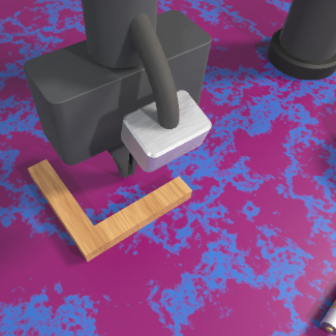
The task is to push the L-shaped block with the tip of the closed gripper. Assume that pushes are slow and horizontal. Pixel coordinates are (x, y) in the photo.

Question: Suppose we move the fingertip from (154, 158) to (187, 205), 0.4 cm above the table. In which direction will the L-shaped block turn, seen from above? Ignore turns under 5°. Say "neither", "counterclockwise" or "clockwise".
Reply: clockwise
